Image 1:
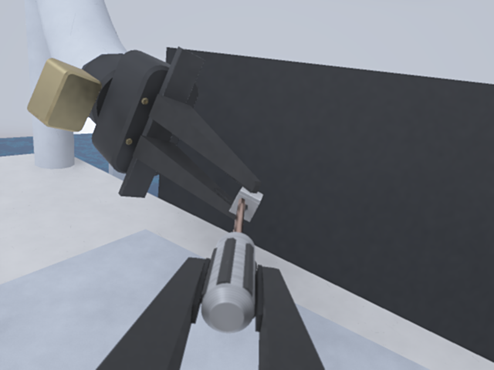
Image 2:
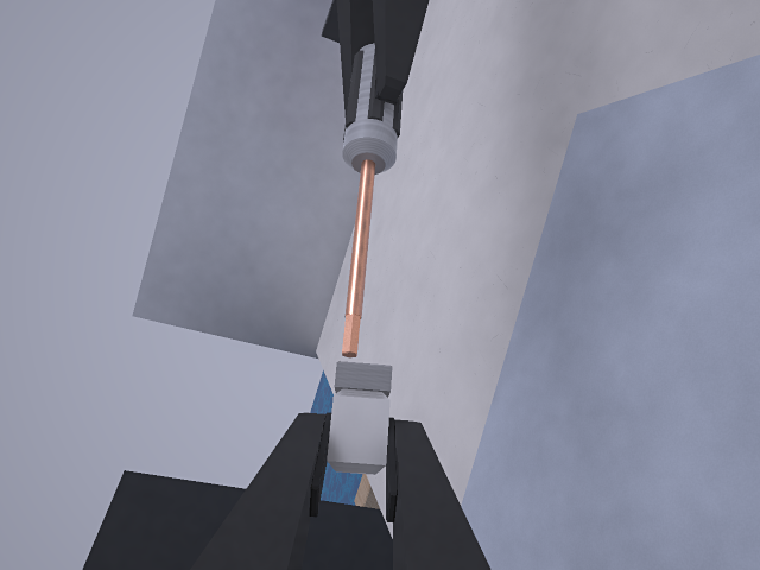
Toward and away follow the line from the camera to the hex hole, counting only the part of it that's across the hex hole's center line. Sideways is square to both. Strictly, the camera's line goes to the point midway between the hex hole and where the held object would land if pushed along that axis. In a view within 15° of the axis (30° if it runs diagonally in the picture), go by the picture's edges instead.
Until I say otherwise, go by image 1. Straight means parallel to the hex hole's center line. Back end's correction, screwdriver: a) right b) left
b

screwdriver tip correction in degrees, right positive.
7

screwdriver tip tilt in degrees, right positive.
-7

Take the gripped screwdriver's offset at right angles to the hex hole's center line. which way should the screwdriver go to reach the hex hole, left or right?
right

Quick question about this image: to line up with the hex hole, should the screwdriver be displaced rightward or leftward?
It should be displaced rightward.

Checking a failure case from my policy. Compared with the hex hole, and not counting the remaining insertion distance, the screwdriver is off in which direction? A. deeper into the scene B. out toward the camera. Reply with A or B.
B

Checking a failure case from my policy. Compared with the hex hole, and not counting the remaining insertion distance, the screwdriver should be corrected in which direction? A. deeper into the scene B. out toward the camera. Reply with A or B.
A

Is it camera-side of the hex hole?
Yes.
